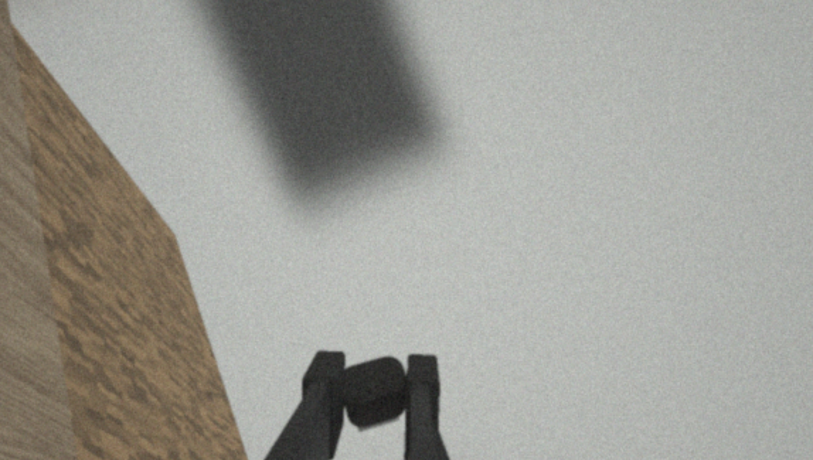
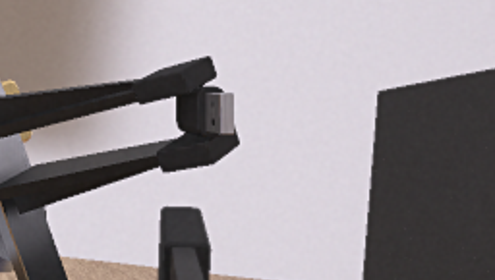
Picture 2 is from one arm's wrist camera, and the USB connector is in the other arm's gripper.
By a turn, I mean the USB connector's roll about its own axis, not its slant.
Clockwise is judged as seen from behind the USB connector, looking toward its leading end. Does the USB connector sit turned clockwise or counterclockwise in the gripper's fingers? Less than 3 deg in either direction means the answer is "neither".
Counterclockwise
